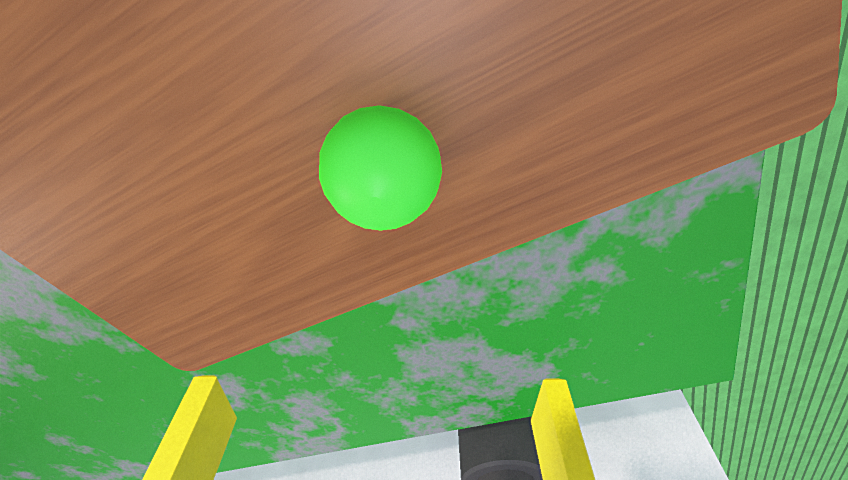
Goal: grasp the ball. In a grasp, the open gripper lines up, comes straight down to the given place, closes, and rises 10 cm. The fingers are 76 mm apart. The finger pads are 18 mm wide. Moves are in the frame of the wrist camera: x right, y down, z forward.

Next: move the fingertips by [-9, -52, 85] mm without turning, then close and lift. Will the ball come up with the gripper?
No
